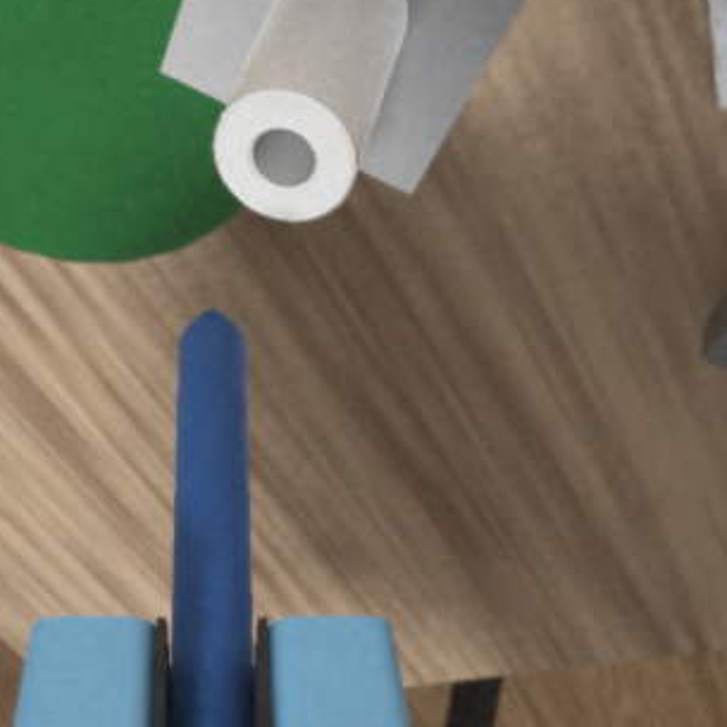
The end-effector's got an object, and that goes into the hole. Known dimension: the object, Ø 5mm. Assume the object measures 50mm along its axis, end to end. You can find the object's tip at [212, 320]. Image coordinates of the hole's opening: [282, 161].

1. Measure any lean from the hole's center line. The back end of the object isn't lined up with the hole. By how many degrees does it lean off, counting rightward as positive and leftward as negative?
+14°

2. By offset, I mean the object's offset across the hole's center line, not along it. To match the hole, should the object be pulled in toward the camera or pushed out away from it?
Pushed out

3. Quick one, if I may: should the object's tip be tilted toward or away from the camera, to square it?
Toward

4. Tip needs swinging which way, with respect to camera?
Toward the camera.
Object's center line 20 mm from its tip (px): [212, 517]
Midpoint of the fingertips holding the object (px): [212, 676]
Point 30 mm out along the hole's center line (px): [183, 412]
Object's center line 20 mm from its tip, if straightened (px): [130, 522]
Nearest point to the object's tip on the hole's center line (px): [210, 342]
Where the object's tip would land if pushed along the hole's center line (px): [285, 138]
